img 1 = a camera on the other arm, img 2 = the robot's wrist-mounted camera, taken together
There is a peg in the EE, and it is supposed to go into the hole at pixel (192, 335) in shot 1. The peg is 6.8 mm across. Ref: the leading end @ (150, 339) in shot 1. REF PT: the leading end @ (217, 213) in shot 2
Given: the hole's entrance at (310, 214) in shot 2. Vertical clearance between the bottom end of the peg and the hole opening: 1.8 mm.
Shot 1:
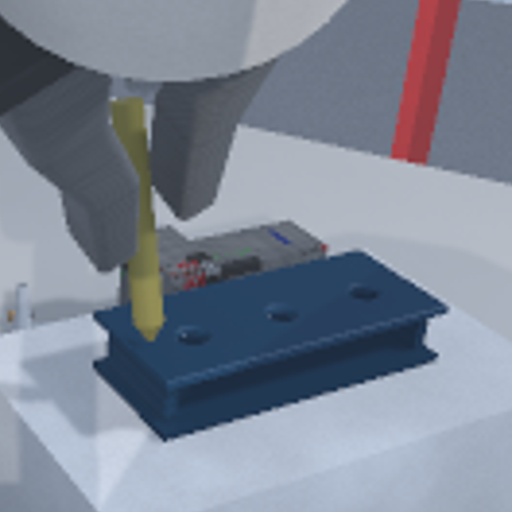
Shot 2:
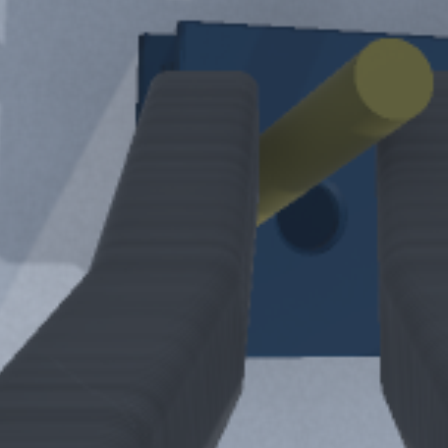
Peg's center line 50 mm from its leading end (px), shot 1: (127, 107)
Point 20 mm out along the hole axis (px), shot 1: (198, 255)
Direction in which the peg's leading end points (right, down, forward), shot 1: [0.11, 0.87, 0.48]
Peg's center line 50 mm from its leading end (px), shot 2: (388, 83)
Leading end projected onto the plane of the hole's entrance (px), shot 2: (211, 213)
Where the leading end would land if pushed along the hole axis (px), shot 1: (150, 346)
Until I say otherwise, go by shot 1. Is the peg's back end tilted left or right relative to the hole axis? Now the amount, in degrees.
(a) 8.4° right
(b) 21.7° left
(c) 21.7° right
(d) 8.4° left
d
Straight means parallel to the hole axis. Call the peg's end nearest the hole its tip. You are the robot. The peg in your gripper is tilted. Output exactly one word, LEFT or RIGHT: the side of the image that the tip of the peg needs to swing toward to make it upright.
LEFT
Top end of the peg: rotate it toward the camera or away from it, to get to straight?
Toward
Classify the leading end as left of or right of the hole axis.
Left
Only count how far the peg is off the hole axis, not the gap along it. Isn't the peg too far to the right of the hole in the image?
No
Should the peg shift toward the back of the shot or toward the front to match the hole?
Toward the back
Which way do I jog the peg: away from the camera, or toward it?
away
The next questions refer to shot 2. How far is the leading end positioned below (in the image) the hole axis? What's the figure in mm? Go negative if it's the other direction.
-0.7
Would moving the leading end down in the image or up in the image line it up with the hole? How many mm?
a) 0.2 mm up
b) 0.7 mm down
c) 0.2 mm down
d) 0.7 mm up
b
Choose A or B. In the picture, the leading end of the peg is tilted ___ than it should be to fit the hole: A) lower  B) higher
A
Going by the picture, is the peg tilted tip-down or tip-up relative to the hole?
tip-down
